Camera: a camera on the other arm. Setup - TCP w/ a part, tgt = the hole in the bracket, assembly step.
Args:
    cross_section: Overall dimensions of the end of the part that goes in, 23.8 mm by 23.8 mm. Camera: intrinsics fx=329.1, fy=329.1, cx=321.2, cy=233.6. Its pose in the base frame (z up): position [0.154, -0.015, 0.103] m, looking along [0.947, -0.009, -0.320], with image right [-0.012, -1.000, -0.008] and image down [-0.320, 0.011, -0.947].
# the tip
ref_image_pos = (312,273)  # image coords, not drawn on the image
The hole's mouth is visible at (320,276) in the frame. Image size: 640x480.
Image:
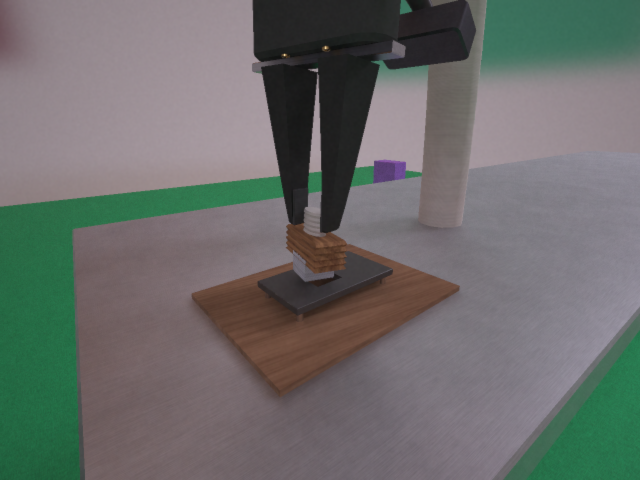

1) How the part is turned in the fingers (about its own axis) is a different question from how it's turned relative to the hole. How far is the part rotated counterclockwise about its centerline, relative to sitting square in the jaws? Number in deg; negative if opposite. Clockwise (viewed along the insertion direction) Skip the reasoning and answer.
-24
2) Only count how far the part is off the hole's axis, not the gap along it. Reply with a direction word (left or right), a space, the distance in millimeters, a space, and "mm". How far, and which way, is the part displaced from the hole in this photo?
left 5.5 mm
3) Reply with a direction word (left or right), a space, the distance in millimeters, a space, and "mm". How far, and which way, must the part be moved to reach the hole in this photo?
right 5.5 mm
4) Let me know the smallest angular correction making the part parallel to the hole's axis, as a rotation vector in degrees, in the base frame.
[-3, -2, 0]
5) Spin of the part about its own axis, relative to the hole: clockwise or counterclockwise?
clockwise
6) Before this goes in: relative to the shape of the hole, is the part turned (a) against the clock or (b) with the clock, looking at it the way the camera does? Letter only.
b
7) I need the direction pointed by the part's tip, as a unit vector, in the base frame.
[-0.04, 0.05, -1.00]
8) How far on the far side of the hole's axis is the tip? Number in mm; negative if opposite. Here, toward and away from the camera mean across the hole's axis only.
-1.1
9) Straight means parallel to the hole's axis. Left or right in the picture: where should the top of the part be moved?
Left
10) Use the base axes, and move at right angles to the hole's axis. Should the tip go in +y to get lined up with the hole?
no
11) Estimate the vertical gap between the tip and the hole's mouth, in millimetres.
3.0 mm
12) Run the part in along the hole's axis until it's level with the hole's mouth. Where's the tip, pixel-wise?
(313,277)
